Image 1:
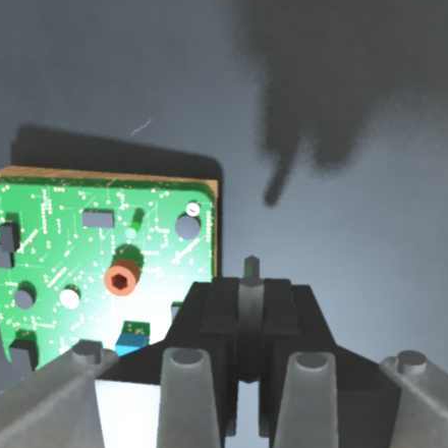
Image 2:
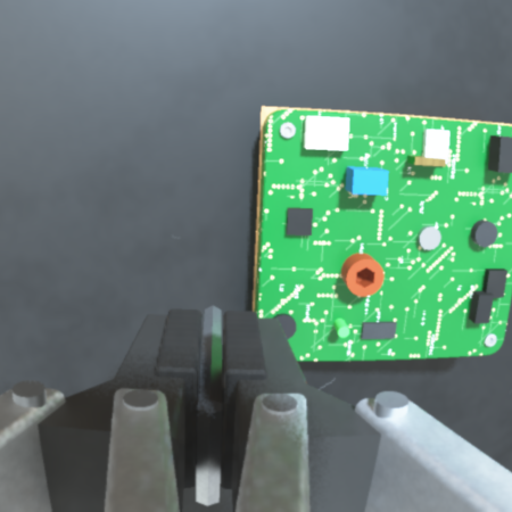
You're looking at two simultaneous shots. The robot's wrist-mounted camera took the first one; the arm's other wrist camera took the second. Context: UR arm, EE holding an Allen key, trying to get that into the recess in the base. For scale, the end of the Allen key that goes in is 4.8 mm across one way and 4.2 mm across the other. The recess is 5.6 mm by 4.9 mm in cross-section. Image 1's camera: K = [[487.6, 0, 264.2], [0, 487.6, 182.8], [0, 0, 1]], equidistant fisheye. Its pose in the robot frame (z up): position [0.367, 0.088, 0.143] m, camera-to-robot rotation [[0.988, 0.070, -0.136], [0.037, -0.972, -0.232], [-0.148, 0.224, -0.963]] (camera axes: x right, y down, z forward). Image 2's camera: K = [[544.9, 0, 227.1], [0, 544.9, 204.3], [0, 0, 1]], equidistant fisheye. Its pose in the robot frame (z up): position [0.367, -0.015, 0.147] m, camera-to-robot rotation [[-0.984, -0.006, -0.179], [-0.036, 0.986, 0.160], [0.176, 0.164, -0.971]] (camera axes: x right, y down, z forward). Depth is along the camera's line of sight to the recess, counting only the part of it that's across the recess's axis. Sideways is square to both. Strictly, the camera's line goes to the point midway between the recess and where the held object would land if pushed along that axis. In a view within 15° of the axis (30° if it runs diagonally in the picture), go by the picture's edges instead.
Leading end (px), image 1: (252, 262)
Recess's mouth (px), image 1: (119, 281)
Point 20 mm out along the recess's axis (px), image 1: (100, 313)
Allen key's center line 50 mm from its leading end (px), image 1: (249, 364)
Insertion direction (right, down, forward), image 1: [-0.01, -0.23, 0.97]
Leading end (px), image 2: (212, 313)
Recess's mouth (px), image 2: (365, 278)
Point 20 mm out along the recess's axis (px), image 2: (387, 303)
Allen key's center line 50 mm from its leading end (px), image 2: (209, 416)
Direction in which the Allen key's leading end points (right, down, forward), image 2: [-0.01, -0.16, 0.99]
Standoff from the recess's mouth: 2.8 mm
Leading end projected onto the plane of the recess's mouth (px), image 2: (212, 309)
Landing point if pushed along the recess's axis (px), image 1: (252, 258)

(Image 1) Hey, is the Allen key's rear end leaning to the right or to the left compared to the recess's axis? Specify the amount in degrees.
0.0°

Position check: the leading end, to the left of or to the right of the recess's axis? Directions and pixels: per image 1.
Right

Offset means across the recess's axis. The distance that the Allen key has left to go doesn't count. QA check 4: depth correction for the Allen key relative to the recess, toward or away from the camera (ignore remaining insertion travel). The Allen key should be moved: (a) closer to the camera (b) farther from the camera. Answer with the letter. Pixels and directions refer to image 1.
b
